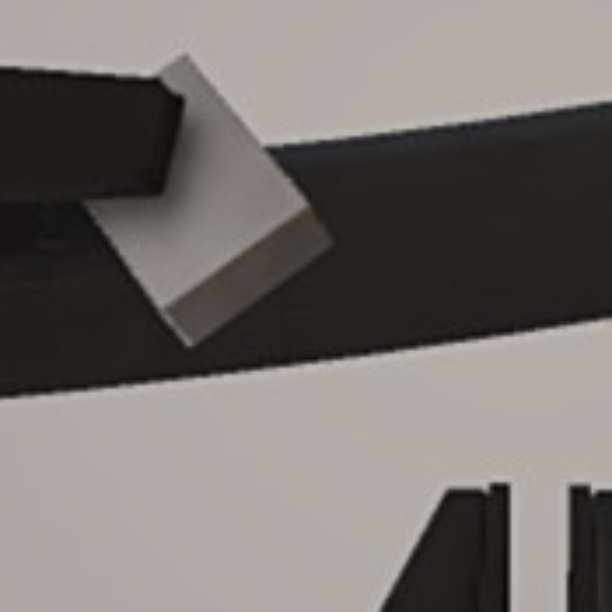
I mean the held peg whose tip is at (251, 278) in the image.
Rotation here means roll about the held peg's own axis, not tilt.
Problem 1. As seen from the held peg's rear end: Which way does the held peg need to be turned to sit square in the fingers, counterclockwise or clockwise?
Clockwise
